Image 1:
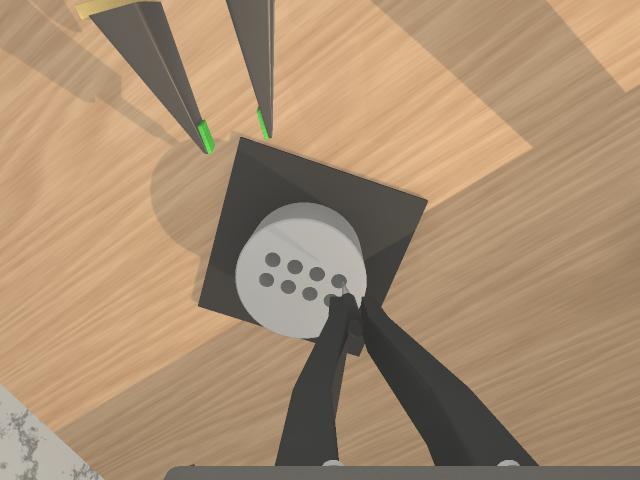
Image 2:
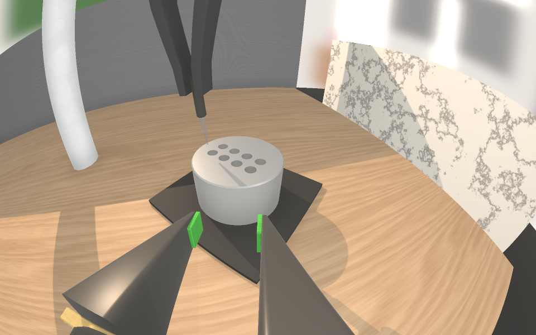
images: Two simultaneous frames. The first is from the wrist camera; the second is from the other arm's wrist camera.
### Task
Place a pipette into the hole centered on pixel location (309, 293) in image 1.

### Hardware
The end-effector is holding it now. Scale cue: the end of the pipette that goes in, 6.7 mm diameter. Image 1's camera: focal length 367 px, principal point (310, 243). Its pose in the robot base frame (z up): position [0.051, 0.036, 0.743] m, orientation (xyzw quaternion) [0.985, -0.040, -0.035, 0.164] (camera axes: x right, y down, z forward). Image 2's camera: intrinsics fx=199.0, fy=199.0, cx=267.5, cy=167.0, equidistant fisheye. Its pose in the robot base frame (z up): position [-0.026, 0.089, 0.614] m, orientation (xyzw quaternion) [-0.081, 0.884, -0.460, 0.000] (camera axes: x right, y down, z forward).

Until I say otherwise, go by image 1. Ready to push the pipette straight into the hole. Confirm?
No. Swing the pipette's tail end 3 degrees to the left and 6 degrees further from the camera, pivoting on its tip. Move the pipette 22.3 mm to the left and 15.5 mm further from the camera. Then slide it straight in.
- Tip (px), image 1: (342, 282)
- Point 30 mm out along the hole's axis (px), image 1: (307, 315)
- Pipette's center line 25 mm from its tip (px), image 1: (346, 296)
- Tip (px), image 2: (207, 144)
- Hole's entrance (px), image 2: (234, 151)
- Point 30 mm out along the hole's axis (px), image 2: (234, 124)
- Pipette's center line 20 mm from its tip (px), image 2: (203, 126)
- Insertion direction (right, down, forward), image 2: [-0.07, 0.81, 0.58]
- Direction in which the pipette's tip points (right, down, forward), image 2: [0.01, 0.76, 0.65]
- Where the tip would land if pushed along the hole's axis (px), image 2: (208, 154)
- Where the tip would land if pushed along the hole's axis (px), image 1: (342, 275)

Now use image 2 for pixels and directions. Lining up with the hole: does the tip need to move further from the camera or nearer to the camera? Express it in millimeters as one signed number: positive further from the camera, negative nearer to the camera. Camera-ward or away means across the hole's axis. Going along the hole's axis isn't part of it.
+3.3

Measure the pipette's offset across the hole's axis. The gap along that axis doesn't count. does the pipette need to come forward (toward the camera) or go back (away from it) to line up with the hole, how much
back, 3.3 mm
